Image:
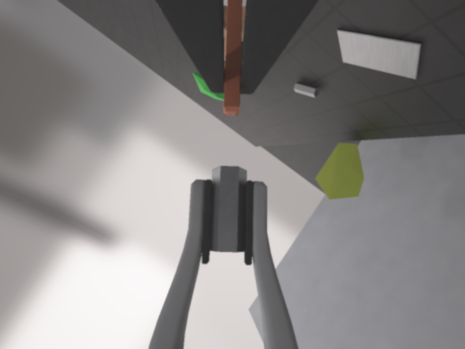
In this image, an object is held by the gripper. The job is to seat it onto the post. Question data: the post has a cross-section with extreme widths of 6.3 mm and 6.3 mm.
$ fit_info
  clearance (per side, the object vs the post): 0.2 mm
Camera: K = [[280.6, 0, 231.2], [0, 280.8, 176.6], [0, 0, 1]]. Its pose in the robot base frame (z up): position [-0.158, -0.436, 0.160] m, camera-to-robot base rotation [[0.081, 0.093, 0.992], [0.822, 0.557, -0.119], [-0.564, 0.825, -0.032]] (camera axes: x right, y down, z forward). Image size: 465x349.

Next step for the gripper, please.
It's lined up and straight, so slide it straight on.

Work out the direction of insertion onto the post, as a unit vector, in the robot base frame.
[0.11, -0.55, -0.83]

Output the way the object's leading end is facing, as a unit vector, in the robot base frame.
[0.11, -0.55, -0.83]

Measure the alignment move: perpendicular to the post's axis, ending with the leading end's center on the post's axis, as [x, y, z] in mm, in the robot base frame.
[0.0, 0.0, 0.0]

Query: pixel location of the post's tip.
(231, 113)

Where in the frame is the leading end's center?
(229, 169)

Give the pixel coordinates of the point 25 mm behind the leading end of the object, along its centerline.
(227, 237)

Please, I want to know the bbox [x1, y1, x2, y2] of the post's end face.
[224, 110, 238, 116]

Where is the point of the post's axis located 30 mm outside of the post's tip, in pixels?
(229, 188)

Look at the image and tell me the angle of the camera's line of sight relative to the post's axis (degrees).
66 degrees

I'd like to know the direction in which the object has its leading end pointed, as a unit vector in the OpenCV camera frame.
[0.03, -0.98, 0.20]

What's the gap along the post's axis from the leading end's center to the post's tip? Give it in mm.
23 mm

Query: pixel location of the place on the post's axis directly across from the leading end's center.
(229, 169)

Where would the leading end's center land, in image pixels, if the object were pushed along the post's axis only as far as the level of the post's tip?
(231, 113)

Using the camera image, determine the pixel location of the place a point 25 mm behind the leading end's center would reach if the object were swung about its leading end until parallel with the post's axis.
(227, 237)
